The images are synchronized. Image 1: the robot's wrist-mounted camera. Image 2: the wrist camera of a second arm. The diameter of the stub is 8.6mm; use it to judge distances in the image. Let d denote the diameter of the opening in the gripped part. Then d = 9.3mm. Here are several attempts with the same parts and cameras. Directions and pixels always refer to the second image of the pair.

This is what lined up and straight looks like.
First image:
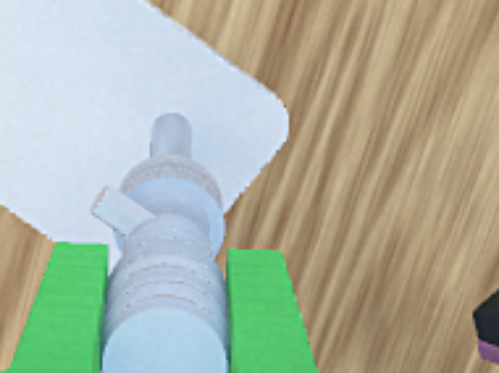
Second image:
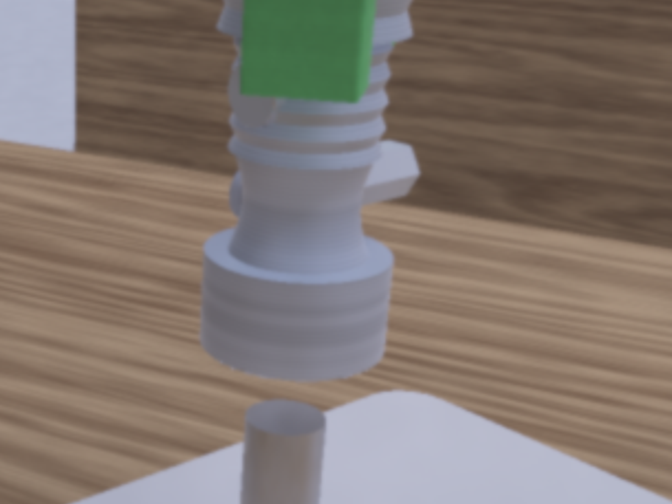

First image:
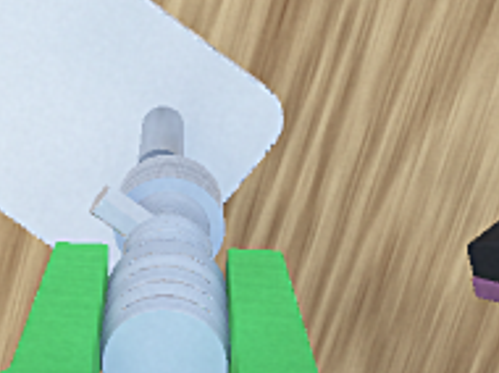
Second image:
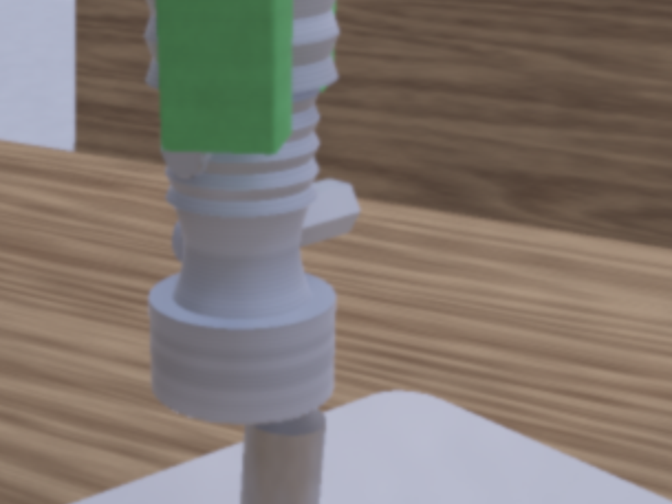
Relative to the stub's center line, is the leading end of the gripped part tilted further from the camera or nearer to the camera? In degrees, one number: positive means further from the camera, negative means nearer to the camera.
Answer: 0
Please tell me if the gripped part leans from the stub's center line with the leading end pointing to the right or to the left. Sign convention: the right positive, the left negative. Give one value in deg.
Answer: +3
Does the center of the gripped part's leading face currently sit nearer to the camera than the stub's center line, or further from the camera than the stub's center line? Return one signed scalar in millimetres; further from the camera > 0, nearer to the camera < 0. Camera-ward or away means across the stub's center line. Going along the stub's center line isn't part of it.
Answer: -1.1
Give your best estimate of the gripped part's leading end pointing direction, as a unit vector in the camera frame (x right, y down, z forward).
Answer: [0.04, 0.94, 0.35]

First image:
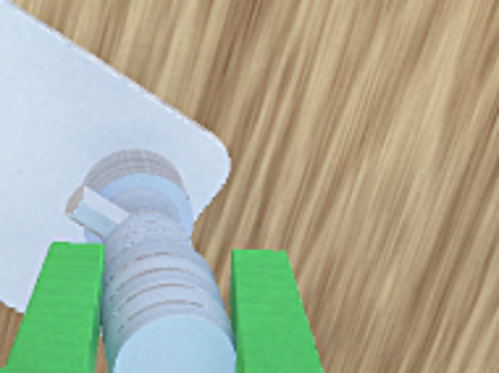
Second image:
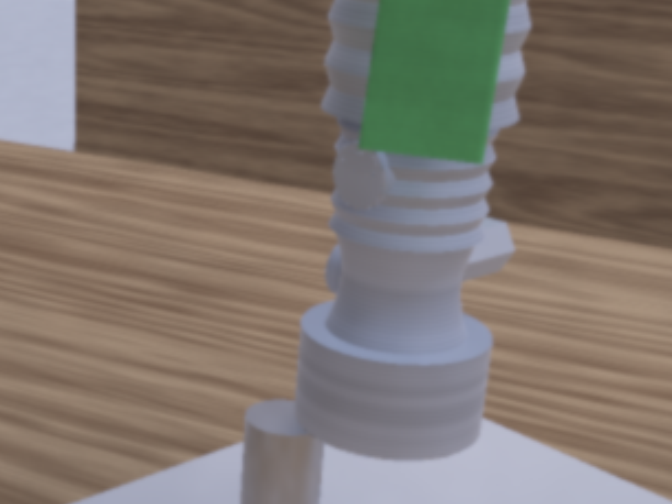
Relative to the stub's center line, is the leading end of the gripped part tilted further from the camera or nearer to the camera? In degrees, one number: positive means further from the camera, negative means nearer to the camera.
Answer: -1
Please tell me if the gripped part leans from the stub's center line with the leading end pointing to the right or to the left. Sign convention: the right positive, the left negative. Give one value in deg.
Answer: 0
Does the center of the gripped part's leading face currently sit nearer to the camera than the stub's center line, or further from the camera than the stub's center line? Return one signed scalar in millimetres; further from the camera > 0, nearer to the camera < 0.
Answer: -0.9
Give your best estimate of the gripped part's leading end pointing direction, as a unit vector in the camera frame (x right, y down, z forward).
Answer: [-0.02, 0.94, 0.35]

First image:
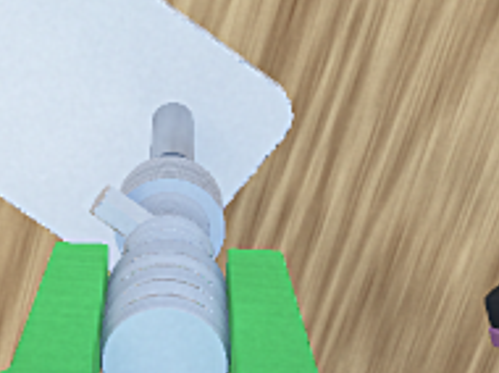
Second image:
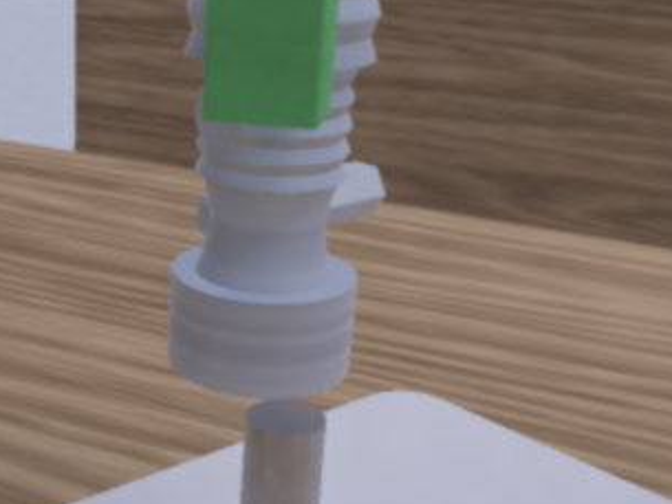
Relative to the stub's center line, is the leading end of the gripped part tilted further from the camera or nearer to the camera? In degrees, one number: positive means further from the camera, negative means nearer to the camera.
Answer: 0
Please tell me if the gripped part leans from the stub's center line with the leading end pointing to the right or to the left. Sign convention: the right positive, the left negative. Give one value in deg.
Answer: -1
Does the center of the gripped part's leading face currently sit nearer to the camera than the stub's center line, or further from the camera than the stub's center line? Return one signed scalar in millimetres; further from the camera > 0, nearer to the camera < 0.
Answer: +0.7
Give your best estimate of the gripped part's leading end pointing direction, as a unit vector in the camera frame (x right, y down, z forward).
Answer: [-0.02, 0.93, 0.36]

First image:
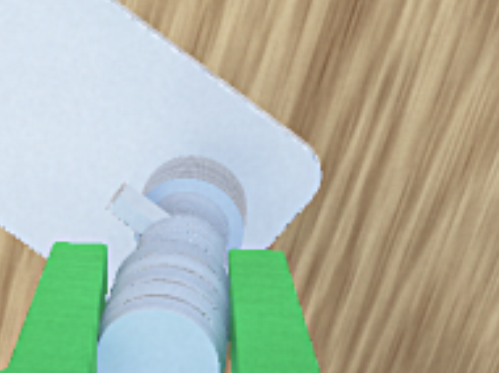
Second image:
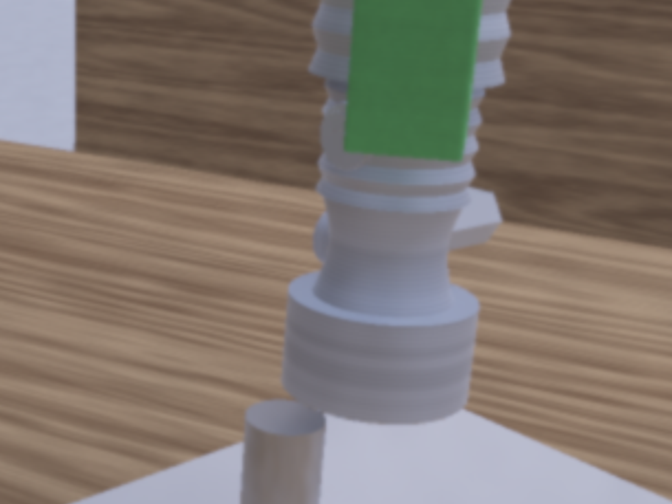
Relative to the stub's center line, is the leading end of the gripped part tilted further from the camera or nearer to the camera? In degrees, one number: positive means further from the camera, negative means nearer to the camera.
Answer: -3
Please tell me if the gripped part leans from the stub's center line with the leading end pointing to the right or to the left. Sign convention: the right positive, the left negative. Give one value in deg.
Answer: 0
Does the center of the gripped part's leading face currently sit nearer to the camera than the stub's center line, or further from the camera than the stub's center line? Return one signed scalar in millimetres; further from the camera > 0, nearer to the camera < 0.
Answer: -0.3
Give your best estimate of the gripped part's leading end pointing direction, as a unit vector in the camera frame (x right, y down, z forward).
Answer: [-0.03, 0.95, 0.31]

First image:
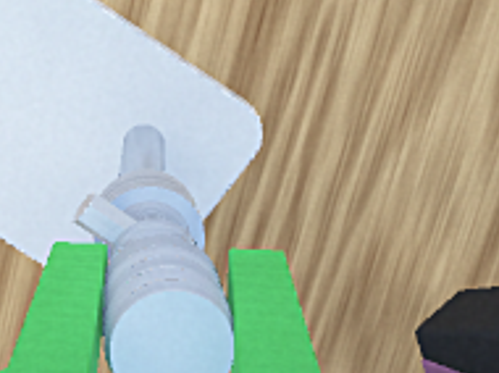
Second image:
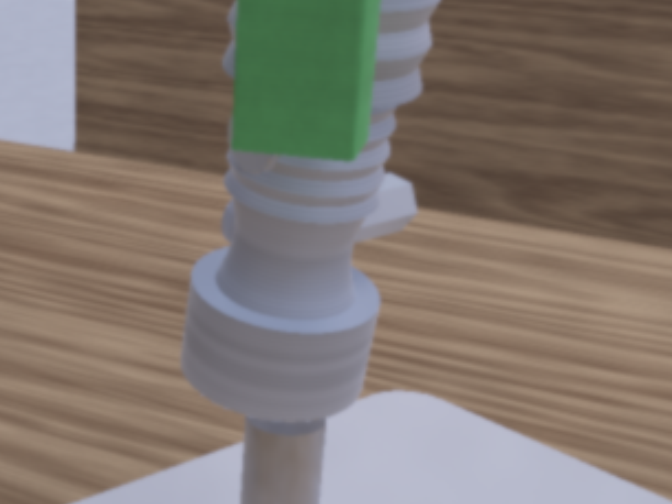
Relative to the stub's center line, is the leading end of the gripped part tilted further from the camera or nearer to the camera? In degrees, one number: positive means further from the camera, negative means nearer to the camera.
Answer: +7
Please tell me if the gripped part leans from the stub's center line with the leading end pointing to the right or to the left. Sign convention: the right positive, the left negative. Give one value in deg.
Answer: -5
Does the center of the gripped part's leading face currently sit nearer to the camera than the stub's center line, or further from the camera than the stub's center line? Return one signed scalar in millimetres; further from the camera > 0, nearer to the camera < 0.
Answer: -1.1
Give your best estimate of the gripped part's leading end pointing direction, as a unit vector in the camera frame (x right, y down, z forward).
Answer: [-0.08, 0.87, 0.48]
